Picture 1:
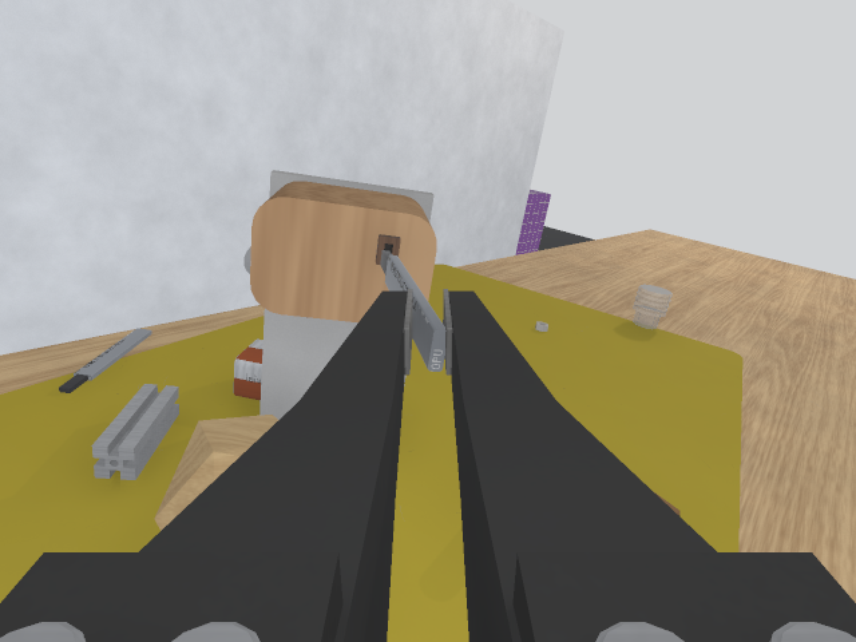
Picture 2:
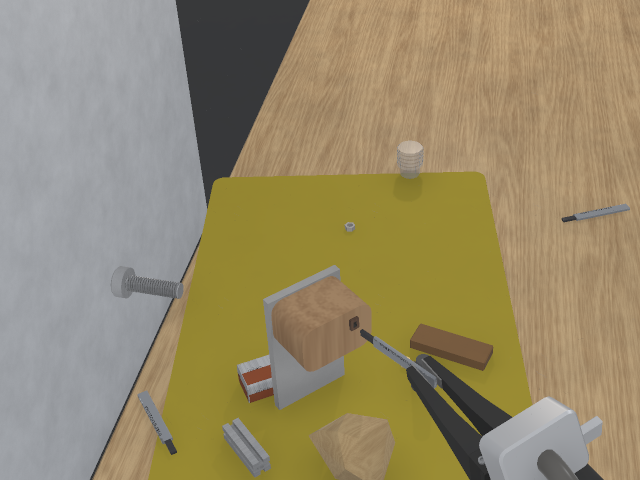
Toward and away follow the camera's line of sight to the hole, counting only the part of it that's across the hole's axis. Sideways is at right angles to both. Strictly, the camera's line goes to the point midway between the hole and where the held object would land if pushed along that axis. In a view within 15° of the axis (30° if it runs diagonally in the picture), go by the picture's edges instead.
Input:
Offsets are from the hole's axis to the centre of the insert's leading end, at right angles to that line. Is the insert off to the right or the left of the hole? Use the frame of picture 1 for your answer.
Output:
It's off to the left.

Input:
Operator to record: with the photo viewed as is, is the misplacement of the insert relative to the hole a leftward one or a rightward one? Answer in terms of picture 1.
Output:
Leftward

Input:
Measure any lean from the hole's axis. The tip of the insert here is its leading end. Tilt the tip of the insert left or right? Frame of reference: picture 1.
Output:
Right

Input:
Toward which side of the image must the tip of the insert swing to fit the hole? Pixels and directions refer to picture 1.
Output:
Right

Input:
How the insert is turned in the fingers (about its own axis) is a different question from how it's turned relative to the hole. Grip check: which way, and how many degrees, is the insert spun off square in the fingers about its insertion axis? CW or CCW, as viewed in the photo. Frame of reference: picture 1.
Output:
CW 9°
